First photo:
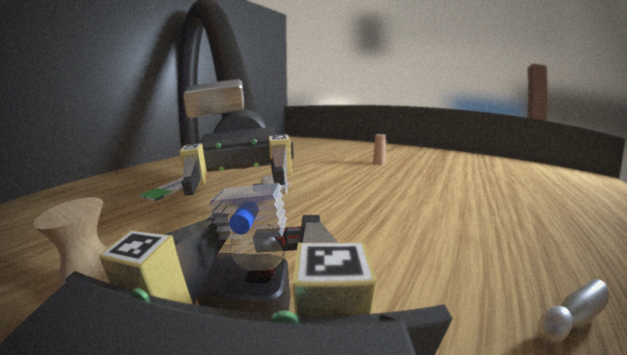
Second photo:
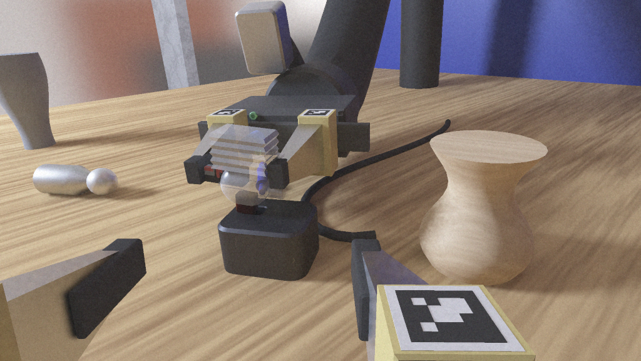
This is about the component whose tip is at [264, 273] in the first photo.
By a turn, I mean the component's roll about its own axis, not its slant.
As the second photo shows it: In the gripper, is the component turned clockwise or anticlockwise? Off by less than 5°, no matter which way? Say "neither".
neither

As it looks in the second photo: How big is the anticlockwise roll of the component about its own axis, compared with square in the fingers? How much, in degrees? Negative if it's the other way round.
0
